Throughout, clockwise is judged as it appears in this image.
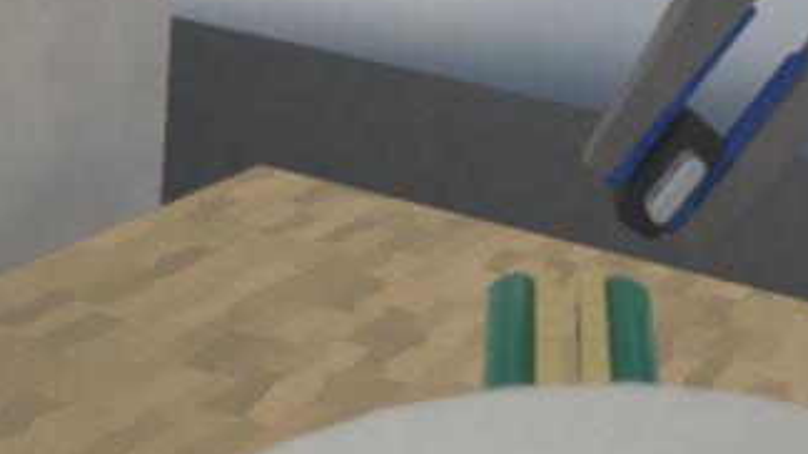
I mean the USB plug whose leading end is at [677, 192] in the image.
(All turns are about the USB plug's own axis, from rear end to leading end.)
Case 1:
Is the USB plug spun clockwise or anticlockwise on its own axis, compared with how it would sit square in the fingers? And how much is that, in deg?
4 deg anticlockwise
